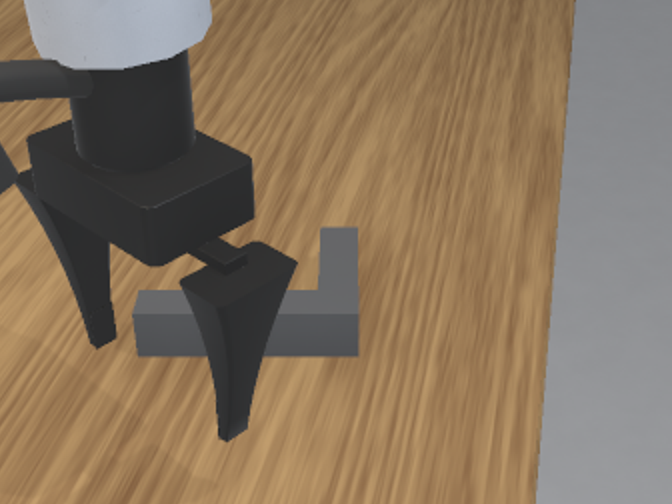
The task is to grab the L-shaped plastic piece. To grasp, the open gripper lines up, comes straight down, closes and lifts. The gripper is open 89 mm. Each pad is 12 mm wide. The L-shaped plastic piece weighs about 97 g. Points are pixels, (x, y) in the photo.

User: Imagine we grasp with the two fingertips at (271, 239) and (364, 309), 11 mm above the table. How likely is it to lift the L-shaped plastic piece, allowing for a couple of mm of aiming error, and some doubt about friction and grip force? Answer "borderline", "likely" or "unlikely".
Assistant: borderline
